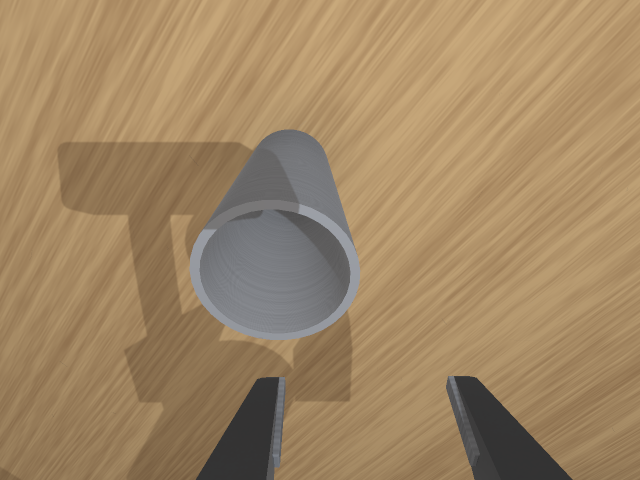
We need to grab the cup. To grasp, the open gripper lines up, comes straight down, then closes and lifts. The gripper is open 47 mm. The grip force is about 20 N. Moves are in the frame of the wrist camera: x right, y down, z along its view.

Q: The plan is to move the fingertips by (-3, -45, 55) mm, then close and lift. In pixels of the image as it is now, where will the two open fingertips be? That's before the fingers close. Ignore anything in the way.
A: (287, 231) and (401, 230)

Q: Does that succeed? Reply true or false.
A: true

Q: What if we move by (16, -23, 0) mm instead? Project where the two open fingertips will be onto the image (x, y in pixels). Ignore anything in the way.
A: (340, 302) and (501, 301)

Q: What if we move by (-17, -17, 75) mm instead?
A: (261, 292) and (364, 292)
